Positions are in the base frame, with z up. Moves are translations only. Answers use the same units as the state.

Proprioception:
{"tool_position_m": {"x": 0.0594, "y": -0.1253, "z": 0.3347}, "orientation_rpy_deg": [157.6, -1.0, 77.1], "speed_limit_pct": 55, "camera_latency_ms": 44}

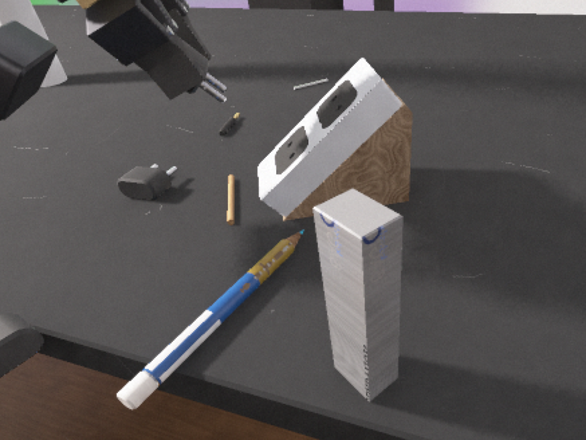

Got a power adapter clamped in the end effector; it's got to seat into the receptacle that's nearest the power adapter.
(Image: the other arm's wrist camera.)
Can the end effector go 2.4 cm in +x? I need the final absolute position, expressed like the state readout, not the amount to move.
{"x": 0.0834, "y": -0.1253, "z": 0.3347}
